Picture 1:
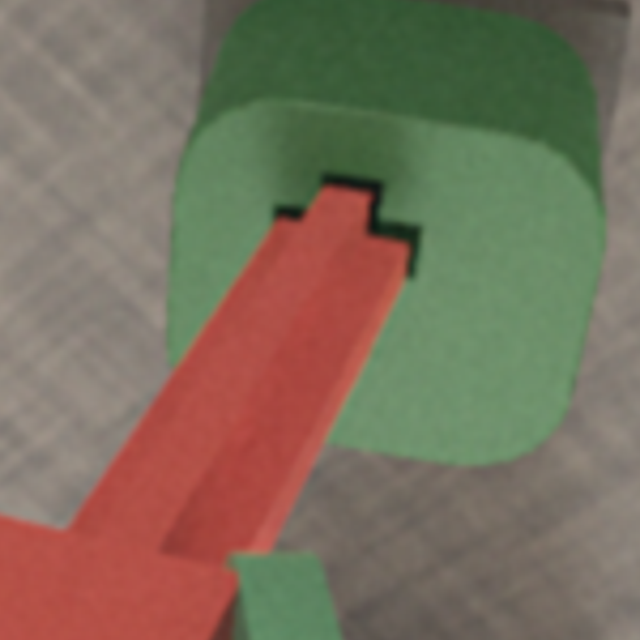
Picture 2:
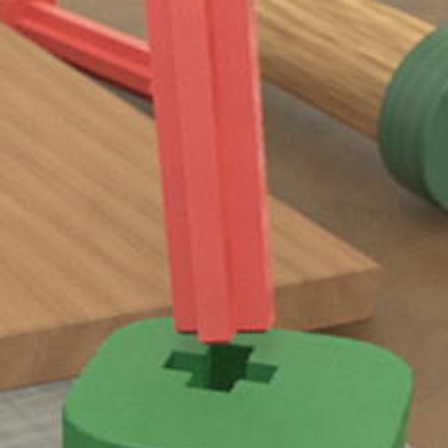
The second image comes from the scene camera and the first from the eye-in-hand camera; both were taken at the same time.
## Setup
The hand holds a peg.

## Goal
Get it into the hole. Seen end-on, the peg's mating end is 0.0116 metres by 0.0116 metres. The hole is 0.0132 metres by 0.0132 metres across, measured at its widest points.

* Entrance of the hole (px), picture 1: (344, 241)
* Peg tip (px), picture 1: (342, 247)
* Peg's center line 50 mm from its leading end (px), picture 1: (156, 562)
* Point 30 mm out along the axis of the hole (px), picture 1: (308, 438)
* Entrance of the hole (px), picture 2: (220, 365)
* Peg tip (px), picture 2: (225, 331)
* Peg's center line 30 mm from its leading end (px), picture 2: (205, 81)
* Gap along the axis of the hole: 4 mm
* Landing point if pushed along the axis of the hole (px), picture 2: (223, 360)
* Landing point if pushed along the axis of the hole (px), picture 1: (346, 225)

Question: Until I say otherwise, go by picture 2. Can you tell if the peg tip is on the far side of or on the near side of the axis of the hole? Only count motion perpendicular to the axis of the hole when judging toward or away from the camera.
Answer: Far side

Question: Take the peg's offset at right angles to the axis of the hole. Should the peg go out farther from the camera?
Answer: No

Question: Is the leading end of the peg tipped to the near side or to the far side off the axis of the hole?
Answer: Near side

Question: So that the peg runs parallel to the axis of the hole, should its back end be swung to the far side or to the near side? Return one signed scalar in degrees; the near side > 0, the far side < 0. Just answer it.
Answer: +6
